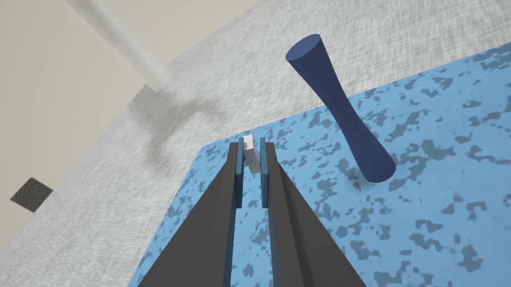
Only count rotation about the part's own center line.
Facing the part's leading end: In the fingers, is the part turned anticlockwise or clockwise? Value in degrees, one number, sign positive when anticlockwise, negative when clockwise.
-16
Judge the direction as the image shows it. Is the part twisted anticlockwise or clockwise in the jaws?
Anticlockwise
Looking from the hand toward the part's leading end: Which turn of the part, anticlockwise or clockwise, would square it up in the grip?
Clockwise
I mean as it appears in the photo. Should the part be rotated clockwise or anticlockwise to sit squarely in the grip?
Clockwise
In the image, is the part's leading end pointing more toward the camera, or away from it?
Away
